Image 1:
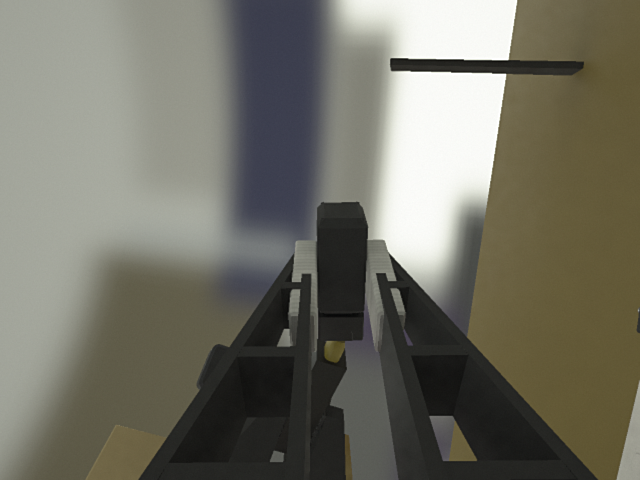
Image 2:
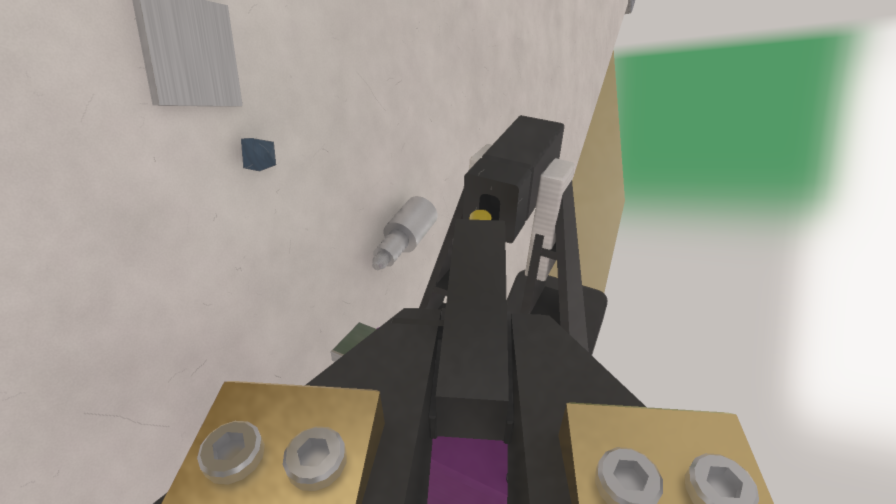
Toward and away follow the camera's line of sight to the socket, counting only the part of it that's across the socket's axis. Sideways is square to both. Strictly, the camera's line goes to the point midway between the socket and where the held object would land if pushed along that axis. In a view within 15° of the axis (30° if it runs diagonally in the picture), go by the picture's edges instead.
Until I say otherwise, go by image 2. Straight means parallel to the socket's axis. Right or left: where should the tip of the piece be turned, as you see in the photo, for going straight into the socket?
right
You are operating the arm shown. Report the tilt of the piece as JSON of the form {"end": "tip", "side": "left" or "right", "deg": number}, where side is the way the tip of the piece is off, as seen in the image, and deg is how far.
{"end": "tip", "side": "left", "deg": 20}
